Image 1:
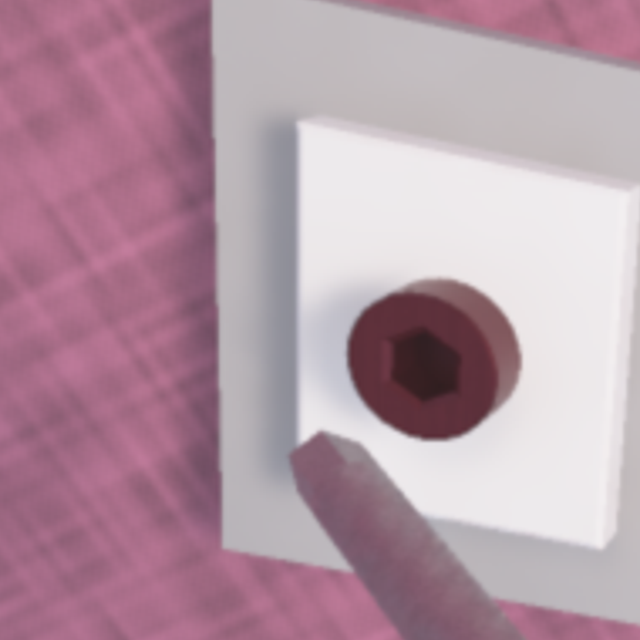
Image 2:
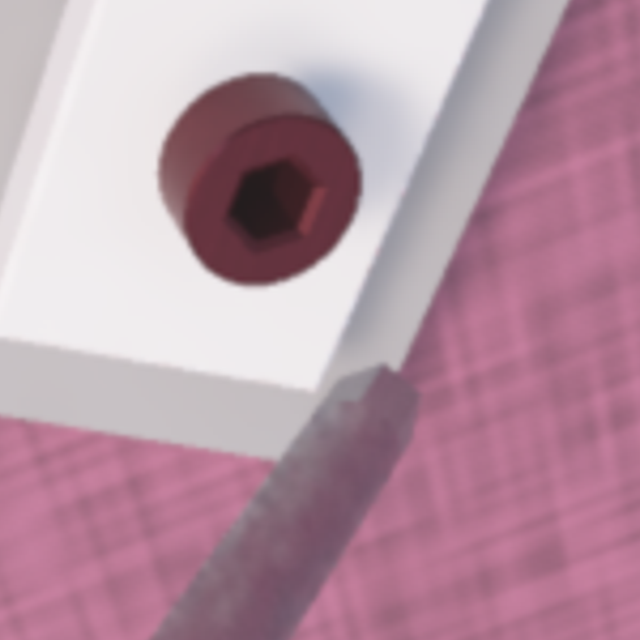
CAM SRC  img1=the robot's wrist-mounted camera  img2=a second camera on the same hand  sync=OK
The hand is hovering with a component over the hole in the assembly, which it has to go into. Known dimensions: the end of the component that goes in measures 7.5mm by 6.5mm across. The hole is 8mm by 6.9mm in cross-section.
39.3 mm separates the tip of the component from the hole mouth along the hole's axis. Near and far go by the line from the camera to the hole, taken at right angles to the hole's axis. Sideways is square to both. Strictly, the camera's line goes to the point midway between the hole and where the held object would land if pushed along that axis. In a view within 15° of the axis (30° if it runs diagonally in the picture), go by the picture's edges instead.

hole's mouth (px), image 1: [421, 368]
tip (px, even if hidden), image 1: [328, 466]
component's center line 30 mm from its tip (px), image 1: [420, 584]
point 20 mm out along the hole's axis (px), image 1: [358, 410]
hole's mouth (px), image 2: [274, 204]
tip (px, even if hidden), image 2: [376, 407]
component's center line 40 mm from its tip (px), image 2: [246, 602]
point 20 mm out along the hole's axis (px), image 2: [343, 304]
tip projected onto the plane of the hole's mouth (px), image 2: [236, 197]
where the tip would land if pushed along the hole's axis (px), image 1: [456, 375]
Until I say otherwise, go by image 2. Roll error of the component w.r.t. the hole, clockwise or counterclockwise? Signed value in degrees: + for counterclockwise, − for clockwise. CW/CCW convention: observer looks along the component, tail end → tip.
12
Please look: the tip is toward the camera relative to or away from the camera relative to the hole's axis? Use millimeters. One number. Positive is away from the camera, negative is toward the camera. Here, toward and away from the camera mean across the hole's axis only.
-3.0
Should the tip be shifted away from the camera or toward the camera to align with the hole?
away
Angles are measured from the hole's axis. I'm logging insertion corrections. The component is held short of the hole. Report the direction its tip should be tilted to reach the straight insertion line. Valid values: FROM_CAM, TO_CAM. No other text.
TO_CAM
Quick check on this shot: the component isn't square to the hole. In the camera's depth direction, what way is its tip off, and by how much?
Away from the camera, 27°
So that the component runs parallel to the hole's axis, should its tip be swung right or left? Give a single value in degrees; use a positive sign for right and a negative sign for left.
-19
